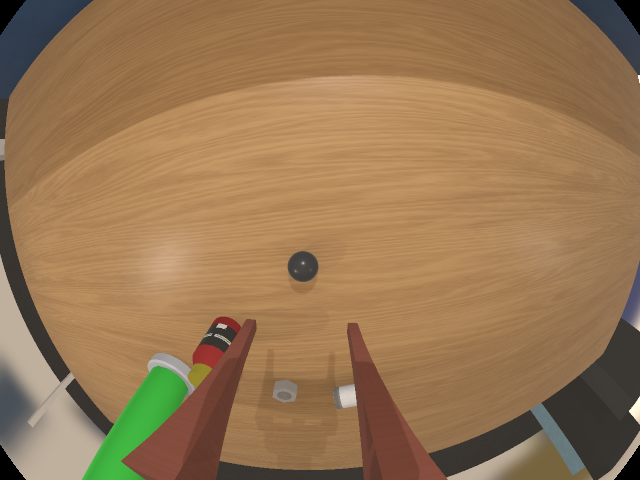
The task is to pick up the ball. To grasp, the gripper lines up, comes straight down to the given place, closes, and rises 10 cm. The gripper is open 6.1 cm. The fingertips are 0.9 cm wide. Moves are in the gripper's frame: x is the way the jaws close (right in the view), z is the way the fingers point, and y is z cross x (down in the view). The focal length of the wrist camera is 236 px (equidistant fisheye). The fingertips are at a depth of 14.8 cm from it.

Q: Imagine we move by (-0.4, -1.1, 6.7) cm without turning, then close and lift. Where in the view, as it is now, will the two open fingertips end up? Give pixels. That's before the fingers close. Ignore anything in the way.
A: (268, 269) and (335, 271)

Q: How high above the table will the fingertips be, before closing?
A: 2.9 cm

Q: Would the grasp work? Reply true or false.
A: false

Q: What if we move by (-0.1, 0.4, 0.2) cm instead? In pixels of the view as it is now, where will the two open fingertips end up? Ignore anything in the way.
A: (256, 326) and (345, 330)

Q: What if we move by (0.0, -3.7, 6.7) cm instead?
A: (271, 242) and (342, 244)
